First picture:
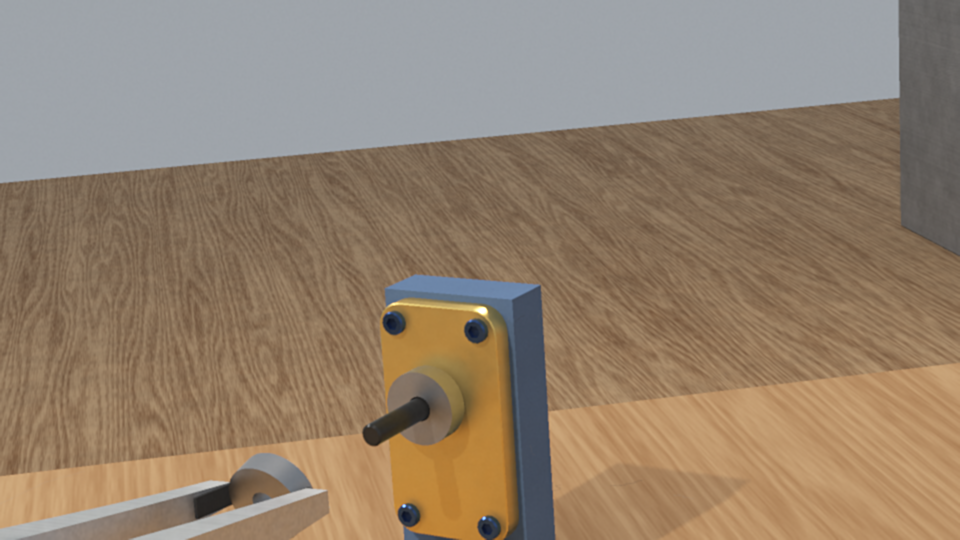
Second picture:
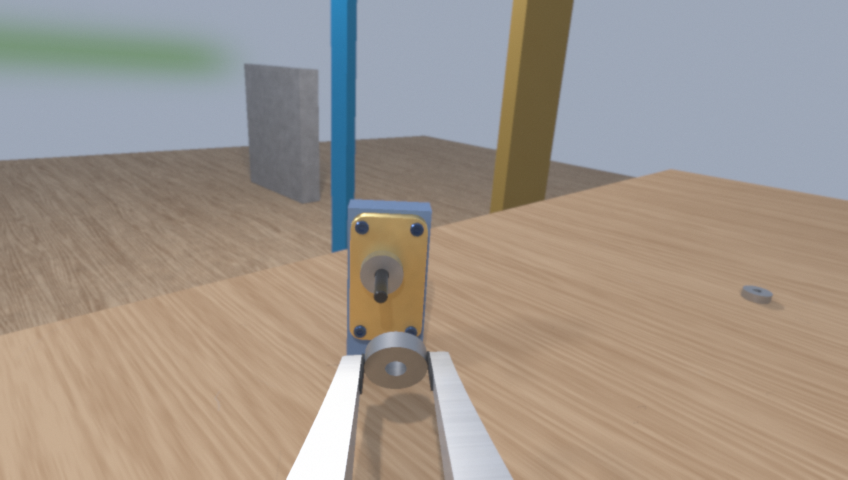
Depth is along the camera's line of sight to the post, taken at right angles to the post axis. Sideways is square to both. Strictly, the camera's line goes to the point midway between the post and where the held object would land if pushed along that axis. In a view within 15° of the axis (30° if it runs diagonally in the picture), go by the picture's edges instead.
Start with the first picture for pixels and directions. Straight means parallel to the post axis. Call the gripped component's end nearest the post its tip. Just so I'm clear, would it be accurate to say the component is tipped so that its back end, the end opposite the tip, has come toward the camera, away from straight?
No

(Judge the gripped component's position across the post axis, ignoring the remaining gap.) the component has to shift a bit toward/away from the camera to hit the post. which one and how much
away, 7 mm

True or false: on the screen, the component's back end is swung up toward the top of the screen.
False
